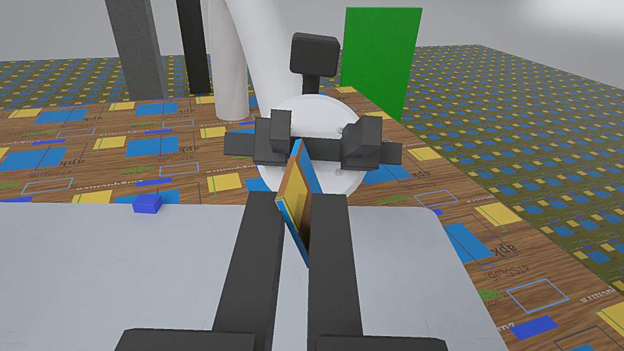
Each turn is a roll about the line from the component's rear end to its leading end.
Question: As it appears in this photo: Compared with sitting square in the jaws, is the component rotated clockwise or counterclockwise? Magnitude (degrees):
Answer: Counterclockwise, 21.1°

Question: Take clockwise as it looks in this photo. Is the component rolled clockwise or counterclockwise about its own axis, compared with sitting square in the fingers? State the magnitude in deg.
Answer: Counterclockwise, 21.1°

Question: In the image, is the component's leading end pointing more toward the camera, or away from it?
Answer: Away

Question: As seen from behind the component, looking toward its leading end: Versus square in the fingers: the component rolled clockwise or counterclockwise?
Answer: Counterclockwise
